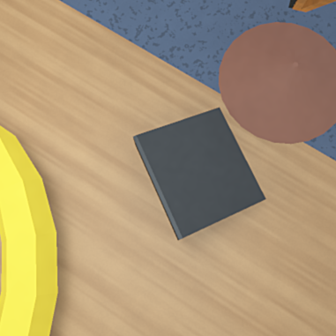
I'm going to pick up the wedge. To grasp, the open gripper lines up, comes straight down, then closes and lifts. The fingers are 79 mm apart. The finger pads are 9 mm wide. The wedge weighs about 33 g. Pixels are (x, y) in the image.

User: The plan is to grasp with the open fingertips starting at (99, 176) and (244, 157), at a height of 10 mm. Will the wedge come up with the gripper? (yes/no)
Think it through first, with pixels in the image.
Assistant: Way in: clear.
The fingers overlap it by 10 mm from their tips.
They meet a corner or a slope.
That's too steep for friction to hold.
Answer: no
